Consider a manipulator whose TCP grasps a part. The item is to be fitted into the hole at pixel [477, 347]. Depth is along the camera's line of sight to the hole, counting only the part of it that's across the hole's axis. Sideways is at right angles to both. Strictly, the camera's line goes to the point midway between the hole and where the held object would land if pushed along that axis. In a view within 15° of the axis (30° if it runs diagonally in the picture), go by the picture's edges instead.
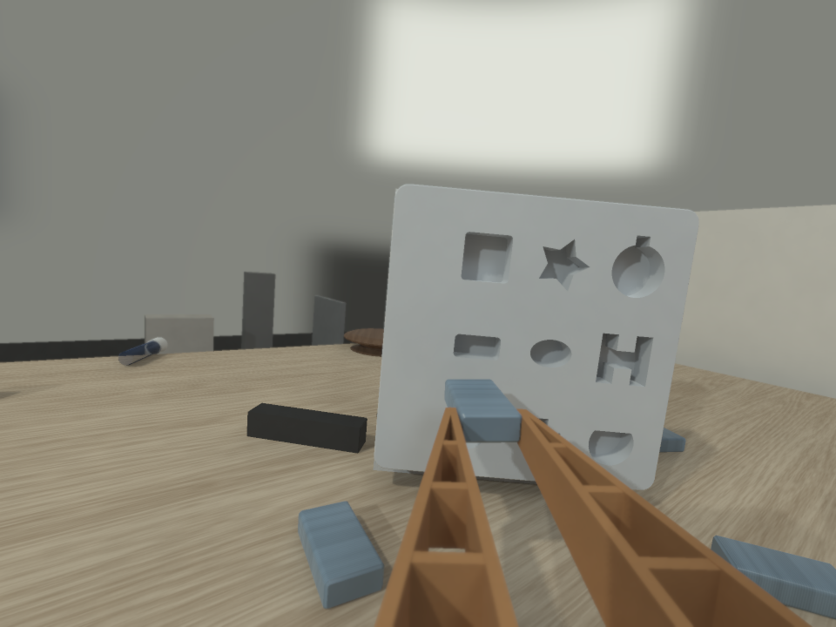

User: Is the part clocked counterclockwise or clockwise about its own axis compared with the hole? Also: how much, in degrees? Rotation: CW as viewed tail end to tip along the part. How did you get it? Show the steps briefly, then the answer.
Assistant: Across its tip, its midline runs from [446, 390] to [490, 390]
Matched to the hole, that would run from [446, 388] to [490, 391]
So it's rolled about 4° counterclockwise
=> 4° counterclockwise
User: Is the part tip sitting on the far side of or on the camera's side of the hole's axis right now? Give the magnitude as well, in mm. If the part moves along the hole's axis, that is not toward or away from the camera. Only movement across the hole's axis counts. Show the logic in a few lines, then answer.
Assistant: Tip at [468, 390], hole at [477, 347]
Gap along the axis ≈ 14.0 mm
Pushed straight in, it lands at [463, 379]
Its miss has a component of 21.8 px away from the camera
Scale that way ≈ 2.41 px/mm
Offset = 21.8 / 2.41 = 9.0 mm
=> 9.0 mm to the far side
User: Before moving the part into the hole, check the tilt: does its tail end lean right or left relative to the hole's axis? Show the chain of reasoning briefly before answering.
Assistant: Tip at [468, 390]
30 mm back along its center line: [488, 423]
If it were straight, that would be at [482, 422]
The difference has a component of 4.5 px right
At about 3.4 px/mm, that's 4.5 / 3.4 = 1.3 mm
Its tail end leans asin(1.3 / 30) = 2° that way, so its tip points left
=> Right
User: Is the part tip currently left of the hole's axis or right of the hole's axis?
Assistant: Left
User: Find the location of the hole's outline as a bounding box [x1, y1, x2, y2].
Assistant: [452, 333, 501, 360]
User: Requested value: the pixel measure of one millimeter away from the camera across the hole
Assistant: 2.4
